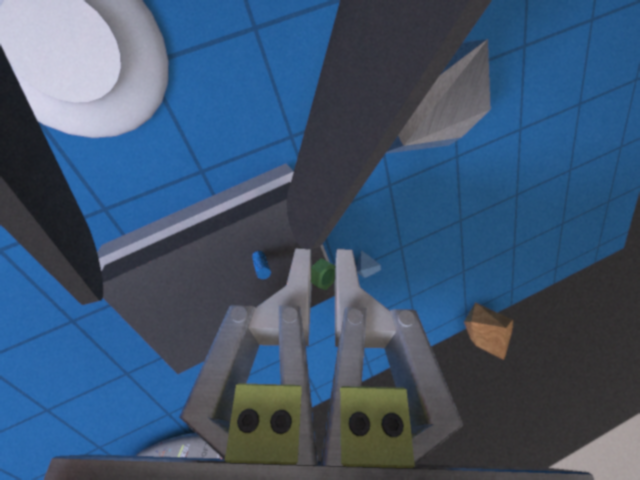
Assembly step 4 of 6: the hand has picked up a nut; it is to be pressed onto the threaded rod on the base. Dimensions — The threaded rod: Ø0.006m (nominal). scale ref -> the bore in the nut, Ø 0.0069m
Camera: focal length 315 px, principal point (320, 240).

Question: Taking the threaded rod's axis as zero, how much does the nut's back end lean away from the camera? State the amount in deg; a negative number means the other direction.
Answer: 10
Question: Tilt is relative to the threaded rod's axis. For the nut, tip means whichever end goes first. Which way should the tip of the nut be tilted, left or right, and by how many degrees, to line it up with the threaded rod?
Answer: Right, 25 degrees
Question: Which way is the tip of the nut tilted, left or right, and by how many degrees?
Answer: Left, 25 degrees
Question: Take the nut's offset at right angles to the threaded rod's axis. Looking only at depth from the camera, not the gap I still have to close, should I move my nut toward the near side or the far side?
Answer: Toward the far side.
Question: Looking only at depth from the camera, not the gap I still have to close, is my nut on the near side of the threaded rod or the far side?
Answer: It's on the near side.
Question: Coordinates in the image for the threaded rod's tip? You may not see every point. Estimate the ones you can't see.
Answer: (263, 273)
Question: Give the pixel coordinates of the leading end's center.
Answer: (318, 271)
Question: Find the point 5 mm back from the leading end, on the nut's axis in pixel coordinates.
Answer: (328, 276)
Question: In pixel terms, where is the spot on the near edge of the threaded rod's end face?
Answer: (261, 268)
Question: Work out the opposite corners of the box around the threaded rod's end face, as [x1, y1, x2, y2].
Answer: [257, 267, 270, 279]
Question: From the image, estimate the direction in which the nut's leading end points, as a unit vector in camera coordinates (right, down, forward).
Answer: [-0.70, -0.36, 0.62]
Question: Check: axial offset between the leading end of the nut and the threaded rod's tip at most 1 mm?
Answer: No
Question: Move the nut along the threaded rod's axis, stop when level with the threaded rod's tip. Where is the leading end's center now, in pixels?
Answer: (305, 248)
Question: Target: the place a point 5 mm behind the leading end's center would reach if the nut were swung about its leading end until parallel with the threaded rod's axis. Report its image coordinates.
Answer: (322, 278)
